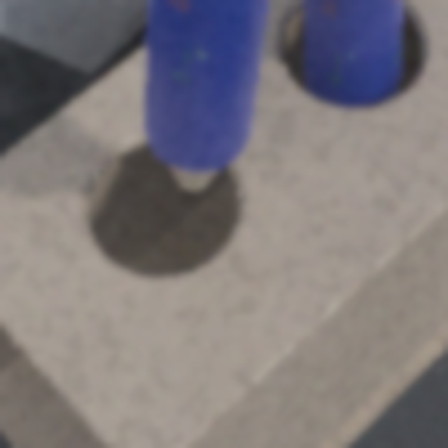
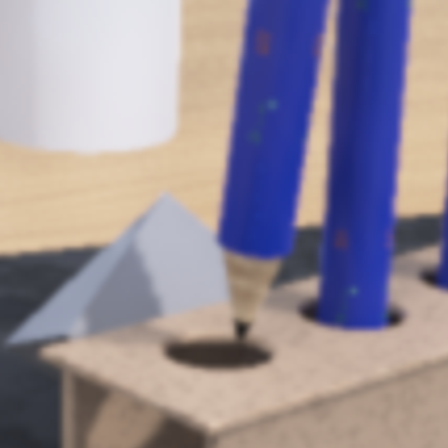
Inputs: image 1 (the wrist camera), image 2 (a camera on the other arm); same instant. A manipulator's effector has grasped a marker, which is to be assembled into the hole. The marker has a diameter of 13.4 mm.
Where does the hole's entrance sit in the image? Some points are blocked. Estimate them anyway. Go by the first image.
x=162, y=201

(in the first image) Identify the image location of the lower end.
x=191, y=192

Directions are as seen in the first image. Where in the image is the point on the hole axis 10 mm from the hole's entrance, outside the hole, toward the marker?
x=158, y=157

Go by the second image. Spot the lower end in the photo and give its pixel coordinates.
x=240, y=340

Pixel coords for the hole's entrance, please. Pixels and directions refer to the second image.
x=218, y=349

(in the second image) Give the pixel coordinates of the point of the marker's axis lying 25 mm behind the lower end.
x=259, y=208

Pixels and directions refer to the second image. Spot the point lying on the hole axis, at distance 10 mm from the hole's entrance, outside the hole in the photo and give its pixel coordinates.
x=220, y=296

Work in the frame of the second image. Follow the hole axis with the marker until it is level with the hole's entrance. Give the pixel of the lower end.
x=239, y=350

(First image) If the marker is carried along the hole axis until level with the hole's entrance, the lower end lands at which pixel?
x=192, y=199

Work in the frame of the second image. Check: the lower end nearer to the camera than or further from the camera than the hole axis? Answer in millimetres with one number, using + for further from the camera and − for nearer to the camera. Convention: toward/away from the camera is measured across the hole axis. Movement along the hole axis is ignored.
0.1

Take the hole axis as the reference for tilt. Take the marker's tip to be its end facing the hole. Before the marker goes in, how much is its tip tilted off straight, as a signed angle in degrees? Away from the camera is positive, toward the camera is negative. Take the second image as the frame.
+4.6°

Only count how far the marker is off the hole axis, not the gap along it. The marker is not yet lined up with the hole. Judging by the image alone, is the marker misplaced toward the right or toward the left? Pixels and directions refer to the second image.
Toward the right

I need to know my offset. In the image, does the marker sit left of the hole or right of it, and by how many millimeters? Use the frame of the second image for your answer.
Right of it, 3.8 mm
